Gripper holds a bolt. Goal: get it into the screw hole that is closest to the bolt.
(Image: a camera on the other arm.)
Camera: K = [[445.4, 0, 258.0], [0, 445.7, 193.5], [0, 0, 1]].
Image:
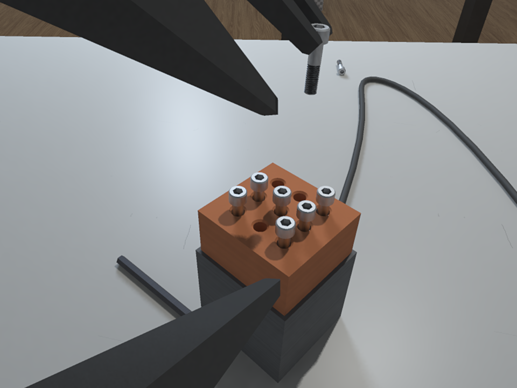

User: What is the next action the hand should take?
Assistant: Swing the bolt's tail end 4° towards the camera, pivoting on its tip. Shift the bolt 0.13 cm towards the camera. Then guide it straight in.
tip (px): (310, 92)
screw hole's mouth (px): (299, 196)
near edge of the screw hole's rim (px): (299, 200)
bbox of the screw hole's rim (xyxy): [293, 191, 306, 200]
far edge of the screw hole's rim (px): (300, 191)
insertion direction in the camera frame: [-0.03, 0.76, 0.65]
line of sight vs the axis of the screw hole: 49°
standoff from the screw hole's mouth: 4.00 cm
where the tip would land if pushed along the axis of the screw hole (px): (298, 193)
